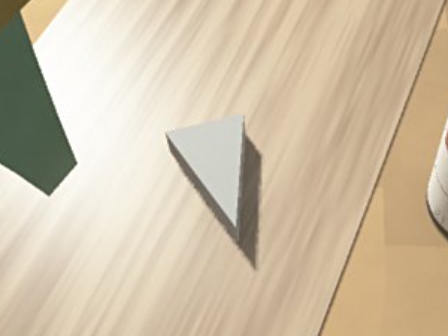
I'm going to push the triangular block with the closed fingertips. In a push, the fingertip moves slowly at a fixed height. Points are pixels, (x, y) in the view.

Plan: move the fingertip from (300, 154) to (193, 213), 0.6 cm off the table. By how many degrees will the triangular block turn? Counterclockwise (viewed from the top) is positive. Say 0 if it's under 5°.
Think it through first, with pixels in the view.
In the view, it goes mostly left.
The center of mass is at (215, 165).
The push's line passes below the center of mass.
Pushing left, below the center of mass, turns it clockwise.
Answer: -44
